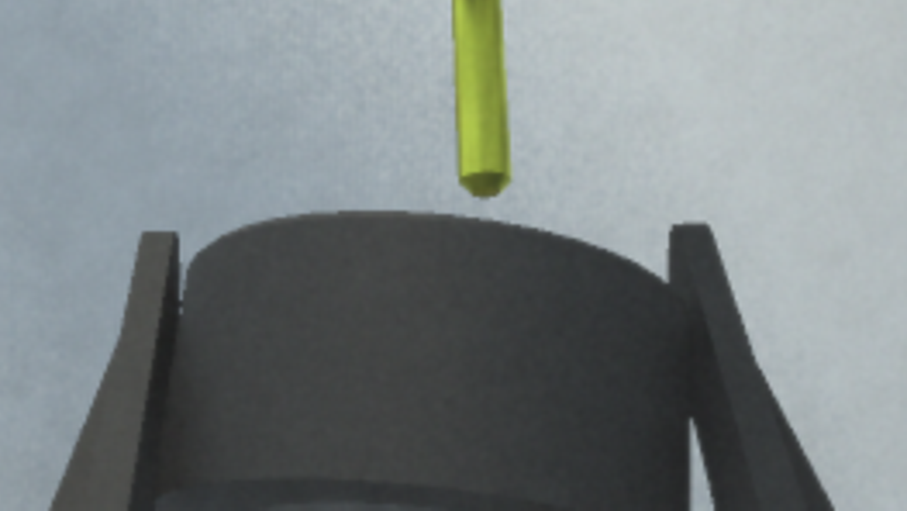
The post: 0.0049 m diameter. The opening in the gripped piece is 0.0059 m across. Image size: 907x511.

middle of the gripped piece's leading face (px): [436, 294]
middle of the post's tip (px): [485, 193]
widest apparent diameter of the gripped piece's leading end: 503 px
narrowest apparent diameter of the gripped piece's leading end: 152 px
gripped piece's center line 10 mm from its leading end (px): [427, 419]
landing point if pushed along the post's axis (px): [433, 193]

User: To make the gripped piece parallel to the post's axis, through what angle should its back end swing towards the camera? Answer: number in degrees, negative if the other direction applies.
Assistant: -1
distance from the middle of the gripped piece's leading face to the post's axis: 4.6 mm
